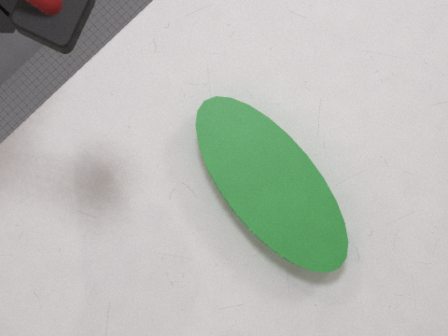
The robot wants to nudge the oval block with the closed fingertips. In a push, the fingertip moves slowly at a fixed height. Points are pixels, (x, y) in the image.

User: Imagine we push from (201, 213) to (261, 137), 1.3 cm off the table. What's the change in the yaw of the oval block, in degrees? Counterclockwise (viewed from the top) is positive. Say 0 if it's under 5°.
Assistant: -41

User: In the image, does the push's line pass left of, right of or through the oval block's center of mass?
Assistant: Left of it

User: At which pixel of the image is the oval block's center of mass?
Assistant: (270, 185)

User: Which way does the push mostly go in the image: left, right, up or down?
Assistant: up
